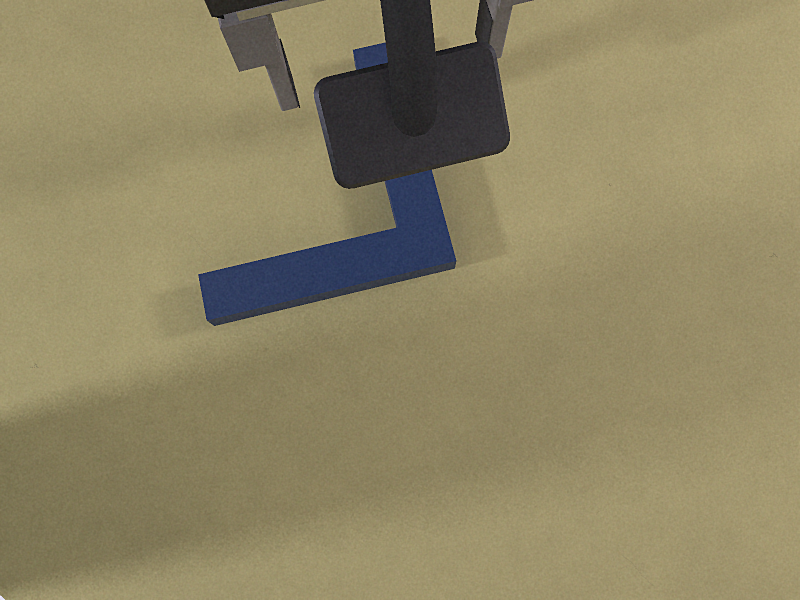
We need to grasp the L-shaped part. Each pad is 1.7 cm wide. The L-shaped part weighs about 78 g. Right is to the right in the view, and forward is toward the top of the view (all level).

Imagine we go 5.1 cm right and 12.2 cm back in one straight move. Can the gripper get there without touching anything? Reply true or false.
true
